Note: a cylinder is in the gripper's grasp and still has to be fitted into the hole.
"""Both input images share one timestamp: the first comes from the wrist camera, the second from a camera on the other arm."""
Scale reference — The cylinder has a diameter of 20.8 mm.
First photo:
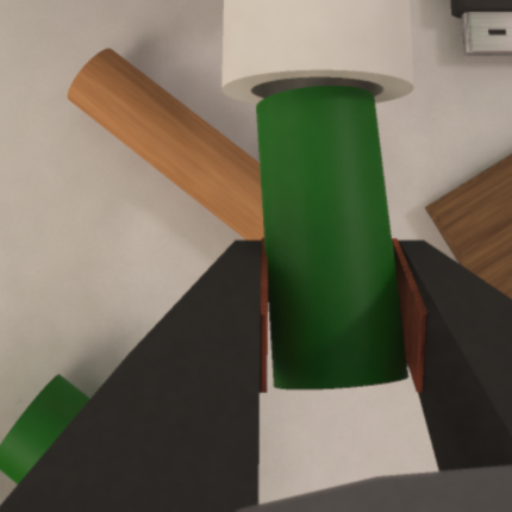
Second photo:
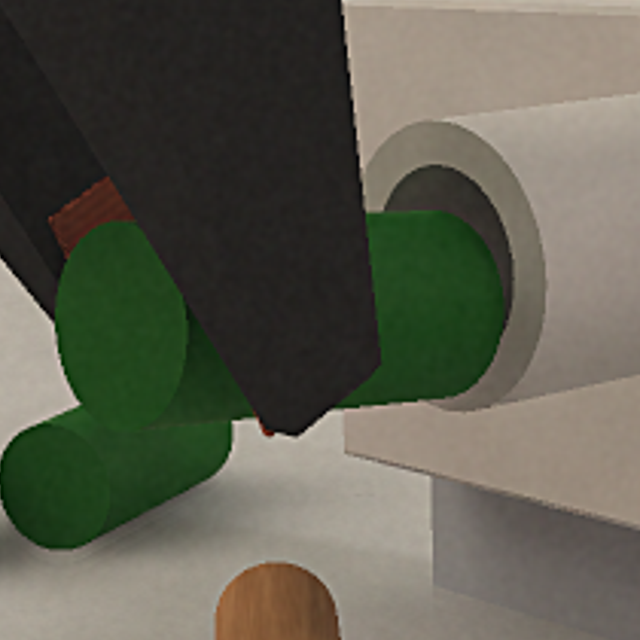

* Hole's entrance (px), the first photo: (317, 91)
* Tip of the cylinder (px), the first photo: (315, 103)
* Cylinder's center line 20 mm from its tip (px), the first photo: (325, 219)
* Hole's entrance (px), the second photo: (443, 266)
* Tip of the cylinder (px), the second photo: (434, 304)
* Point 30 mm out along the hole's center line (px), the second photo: (225, 304)
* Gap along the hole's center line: 1.4 mm
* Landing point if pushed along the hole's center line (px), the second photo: (443, 302)
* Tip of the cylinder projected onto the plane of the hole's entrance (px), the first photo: (315, 95)
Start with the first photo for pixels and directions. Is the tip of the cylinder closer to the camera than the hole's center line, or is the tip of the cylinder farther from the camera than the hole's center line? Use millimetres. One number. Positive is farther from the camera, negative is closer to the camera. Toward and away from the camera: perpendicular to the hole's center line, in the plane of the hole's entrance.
4.0
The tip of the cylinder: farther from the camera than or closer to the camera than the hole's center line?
Farther
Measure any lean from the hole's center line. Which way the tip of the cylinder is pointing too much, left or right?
It points too much to the left.
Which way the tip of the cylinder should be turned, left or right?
It should be turned to the right.
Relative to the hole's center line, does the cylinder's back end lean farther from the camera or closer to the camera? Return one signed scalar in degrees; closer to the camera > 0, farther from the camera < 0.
5
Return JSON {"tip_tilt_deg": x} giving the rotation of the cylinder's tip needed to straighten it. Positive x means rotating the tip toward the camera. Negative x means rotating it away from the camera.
{"tip_tilt_deg": 5}
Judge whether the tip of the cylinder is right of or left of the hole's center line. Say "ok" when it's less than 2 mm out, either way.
ok
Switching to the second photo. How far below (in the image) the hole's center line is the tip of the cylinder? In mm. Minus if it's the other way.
3.9
